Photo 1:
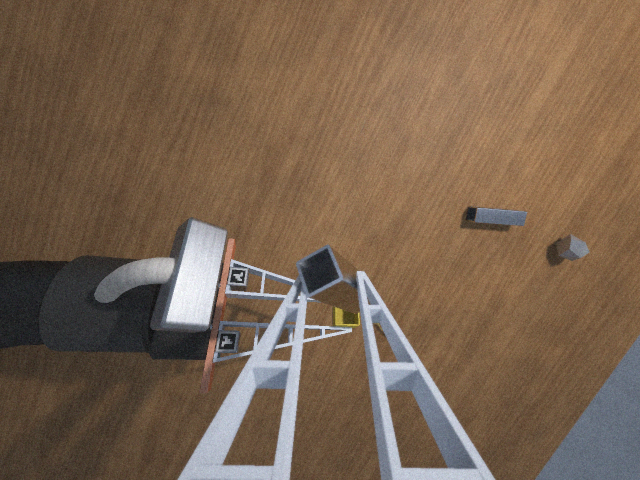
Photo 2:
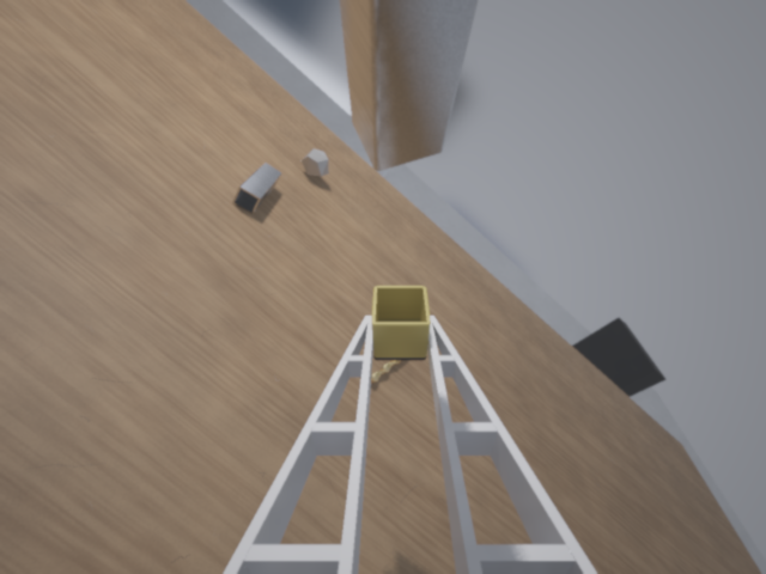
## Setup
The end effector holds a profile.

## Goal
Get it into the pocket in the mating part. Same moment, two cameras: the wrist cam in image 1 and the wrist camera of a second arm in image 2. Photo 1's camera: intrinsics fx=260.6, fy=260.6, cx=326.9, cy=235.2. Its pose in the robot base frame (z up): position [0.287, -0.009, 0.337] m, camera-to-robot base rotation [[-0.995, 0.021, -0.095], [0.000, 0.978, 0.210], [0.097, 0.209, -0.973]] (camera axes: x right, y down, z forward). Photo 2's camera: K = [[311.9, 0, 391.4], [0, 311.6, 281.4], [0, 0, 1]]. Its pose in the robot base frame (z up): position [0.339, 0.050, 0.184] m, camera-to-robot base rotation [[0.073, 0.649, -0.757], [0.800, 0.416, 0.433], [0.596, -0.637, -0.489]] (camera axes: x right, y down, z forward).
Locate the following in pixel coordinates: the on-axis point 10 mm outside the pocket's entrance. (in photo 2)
(401, 285)
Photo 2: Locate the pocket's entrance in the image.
(400, 303)
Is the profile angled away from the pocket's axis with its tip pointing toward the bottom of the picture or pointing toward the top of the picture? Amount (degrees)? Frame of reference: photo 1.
1.3° up
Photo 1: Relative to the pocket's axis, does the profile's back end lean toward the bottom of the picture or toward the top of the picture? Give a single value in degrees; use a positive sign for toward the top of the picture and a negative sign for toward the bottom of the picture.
-1.3
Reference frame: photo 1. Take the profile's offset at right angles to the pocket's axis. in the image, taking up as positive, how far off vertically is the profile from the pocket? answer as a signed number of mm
+2.3 mm
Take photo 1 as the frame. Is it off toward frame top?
Yes
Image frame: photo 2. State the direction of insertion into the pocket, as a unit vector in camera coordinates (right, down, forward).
[0.00, 0.76, 0.65]
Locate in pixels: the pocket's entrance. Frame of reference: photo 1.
(347, 312)
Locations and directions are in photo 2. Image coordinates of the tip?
(396, 135)
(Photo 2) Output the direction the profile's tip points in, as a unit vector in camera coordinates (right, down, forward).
[-0.03, 0.37, 0.93]
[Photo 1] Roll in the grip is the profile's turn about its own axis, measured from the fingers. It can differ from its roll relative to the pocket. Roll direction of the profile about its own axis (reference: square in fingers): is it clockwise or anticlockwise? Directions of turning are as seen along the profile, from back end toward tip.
anticlockwise
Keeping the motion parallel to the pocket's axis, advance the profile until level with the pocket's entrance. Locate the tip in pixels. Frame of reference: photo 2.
(395, 303)
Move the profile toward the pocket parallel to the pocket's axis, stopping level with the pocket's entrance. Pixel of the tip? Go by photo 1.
(347, 310)
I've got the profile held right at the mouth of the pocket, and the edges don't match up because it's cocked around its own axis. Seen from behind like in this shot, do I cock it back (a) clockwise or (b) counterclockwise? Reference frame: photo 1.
a
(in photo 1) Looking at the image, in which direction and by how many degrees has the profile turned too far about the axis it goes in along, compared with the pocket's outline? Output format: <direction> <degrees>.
counterclockwise 22.4
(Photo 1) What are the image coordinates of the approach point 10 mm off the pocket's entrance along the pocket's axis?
(348, 310)
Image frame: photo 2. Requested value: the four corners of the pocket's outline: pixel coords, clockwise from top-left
(376, 287), (423, 287), (427, 322), (375, 322)
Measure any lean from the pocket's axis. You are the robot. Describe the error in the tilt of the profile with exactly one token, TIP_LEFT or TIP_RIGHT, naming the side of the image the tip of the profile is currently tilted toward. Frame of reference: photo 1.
TIP_RIGHT
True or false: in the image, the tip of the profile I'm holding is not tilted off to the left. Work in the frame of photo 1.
True
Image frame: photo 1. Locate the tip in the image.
(361, 295)
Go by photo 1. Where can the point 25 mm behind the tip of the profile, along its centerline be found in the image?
(349, 288)
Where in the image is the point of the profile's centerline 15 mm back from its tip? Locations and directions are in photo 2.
(399, 83)
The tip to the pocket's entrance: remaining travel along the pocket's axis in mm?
65.7 mm
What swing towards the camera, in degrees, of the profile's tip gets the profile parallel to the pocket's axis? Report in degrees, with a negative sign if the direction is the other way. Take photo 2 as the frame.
+27.8
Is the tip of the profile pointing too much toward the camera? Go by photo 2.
No
